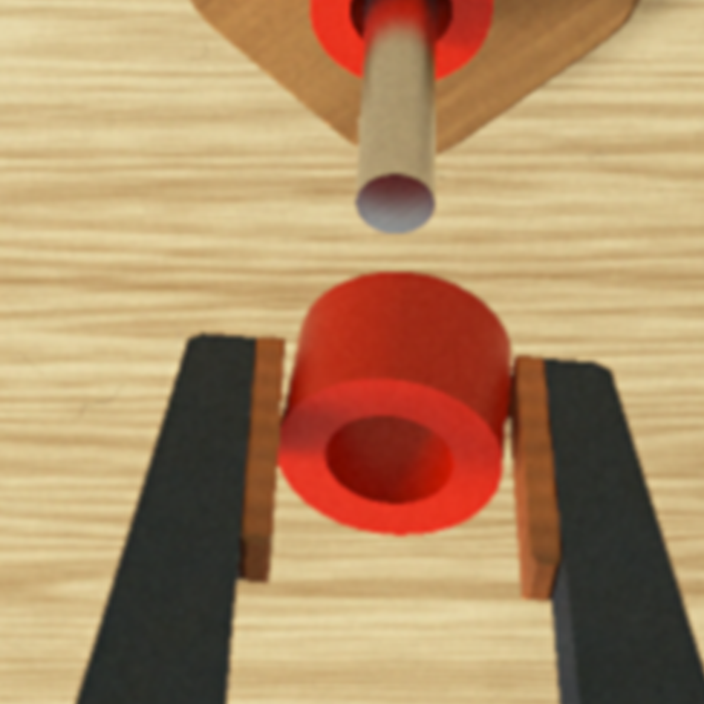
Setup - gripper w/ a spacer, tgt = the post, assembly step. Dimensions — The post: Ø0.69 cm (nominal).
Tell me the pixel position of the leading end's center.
[405, 350]
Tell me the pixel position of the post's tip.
[395, 204]
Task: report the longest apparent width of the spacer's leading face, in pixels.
214
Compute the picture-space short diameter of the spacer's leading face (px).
154
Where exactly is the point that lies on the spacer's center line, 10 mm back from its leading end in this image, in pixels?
[392, 437]
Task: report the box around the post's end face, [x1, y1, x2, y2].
[355, 173, 435, 234]
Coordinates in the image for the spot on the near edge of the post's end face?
[396, 173]
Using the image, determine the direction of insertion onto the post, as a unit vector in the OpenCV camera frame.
[0.02, -0.74, 0.68]
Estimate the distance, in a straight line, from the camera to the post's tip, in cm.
15.5 cm
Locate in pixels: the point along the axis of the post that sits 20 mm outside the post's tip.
[390, 372]
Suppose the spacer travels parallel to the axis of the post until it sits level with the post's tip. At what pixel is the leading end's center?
[407, 239]
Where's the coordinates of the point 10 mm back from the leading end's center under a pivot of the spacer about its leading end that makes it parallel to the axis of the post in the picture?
[403, 440]
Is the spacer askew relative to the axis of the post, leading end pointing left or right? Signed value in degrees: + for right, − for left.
+4.8
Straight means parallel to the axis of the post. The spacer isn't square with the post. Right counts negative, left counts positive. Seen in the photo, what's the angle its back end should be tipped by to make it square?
-4.8°
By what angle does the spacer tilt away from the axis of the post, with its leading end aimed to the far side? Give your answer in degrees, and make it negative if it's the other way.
+2.0
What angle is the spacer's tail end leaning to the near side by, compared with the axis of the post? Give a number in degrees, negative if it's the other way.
+2.0
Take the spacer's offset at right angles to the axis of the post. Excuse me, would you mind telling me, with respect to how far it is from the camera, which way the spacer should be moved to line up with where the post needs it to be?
Nearer the camera
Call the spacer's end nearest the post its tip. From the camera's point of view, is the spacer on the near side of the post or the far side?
The far side.
